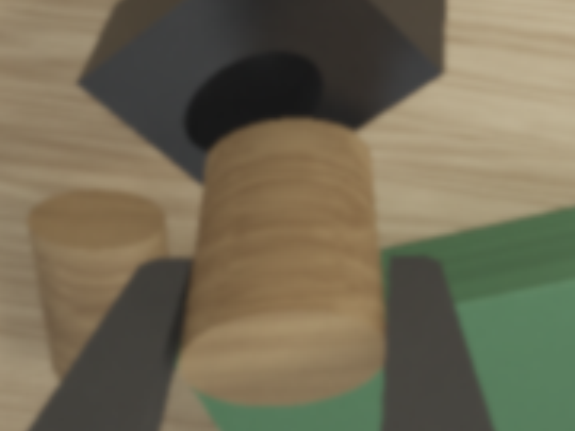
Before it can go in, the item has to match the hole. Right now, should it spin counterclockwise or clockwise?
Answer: counterclockwise
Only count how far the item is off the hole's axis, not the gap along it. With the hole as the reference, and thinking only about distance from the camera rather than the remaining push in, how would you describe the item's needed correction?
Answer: Closer to the camera
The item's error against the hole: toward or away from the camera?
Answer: Away
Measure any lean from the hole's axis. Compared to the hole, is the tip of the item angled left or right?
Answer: Left.
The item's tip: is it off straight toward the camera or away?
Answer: Away, by 6.5°.
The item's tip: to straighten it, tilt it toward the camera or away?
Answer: Toward, by 6.5°.
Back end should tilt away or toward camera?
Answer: away
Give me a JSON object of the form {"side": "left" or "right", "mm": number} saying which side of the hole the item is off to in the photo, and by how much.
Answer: {"side": "right", "mm": 7.6}
